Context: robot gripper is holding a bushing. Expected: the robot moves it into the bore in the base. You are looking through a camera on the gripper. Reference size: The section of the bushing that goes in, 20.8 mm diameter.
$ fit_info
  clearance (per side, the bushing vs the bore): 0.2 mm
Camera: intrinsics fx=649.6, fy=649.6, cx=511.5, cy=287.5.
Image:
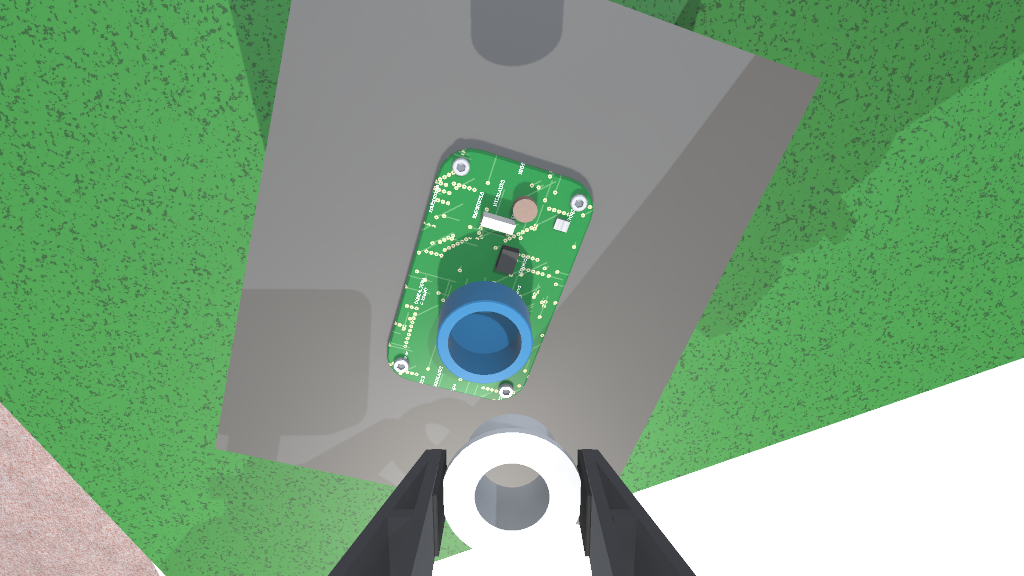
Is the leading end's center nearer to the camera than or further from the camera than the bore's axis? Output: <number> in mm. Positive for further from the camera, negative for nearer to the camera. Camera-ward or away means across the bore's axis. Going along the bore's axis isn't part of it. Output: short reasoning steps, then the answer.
Leading end at [512, 457], bore at [484, 343]
Gap along the axis ≈ 46.7 mm
Pushed straight in, it lands at [503, 348]
Its miss has a component of 5.9 px further from the camera
Scale that way ≈ 3.01 px/mm
Offset = 5.9 / 3.01 = 2.0 mm
Final answer: 2.0
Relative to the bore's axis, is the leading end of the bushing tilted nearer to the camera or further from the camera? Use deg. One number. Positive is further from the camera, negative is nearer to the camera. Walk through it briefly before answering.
If it were straight, the bushing would be seen about 40° from end-on
It's seen about 28° from end-on
Its tail end leans 40 - 28 = 12° nearer to the camera, so its leading end points further from the camera
Final answer: 12
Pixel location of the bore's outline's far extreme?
[486, 374]
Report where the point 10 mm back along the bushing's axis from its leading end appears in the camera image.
[512, 480]
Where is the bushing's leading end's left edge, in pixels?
[465, 459]
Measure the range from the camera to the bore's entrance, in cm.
18.6 cm
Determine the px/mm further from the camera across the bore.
3.0
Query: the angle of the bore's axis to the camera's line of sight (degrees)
31
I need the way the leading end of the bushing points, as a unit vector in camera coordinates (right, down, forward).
[0.00, -0.23, 0.97]
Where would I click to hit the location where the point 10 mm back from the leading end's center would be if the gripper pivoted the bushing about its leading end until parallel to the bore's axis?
[514, 489]
